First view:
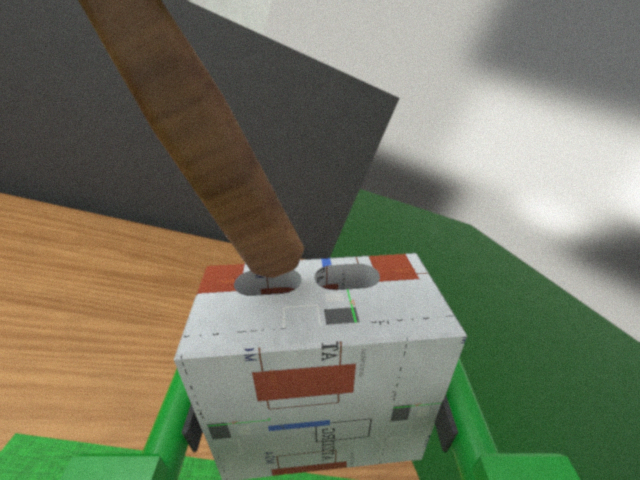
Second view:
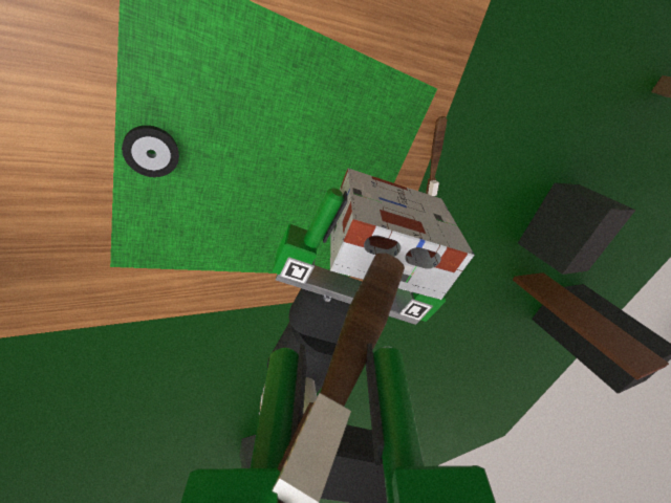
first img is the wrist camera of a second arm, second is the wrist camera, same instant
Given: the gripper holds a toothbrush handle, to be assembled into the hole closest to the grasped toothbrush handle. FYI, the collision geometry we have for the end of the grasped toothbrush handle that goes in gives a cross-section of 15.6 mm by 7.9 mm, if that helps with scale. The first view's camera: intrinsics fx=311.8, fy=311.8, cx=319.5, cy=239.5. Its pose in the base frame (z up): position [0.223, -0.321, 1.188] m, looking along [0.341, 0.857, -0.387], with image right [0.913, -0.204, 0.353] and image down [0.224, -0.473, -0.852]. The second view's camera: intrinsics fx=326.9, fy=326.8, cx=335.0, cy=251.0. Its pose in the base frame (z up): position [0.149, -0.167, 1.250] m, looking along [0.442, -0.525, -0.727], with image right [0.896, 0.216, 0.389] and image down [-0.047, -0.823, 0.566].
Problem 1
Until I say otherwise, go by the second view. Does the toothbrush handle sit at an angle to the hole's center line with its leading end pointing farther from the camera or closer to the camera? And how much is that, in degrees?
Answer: Farther, 12 deg
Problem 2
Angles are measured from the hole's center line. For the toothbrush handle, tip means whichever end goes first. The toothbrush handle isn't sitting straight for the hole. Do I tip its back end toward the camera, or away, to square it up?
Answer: Away
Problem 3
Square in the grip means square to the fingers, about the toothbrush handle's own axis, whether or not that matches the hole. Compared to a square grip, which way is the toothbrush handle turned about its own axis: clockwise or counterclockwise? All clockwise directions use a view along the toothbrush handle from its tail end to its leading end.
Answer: Clockwise
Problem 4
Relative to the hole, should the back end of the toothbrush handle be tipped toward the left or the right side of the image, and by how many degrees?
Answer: Toward the right side, 18 degrees
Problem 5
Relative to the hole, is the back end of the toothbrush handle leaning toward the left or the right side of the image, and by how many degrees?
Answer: Toward the left side, 18 degrees
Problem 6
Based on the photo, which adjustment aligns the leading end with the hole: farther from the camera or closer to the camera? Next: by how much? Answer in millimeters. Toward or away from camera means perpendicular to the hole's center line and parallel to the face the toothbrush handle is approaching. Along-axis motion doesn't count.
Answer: Closer, 4.5 mm
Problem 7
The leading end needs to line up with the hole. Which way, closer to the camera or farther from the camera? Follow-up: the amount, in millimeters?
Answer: Closer, 4.5 mm
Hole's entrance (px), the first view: (268,281)
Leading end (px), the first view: (283,268)
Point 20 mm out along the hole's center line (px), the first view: (260,220)
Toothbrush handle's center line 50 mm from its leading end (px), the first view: (167,78)
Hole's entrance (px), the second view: (382,246)
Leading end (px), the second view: (390,259)
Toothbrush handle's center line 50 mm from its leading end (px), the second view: (363,325)
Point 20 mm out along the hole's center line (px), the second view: (387,272)
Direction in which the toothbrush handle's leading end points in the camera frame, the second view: [0.34, -0.47, 0.81]
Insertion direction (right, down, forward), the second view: [-0.01, -0.59, 0.81]
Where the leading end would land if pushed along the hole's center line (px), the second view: (389,252)
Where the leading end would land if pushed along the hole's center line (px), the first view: (284,285)
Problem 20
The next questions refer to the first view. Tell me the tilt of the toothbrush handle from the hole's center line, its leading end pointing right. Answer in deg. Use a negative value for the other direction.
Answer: 21
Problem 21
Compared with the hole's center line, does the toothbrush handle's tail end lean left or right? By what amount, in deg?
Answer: Left, 21 deg
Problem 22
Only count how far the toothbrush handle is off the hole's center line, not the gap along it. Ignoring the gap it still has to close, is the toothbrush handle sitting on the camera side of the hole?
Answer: Yes
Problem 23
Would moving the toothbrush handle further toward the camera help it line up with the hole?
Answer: No
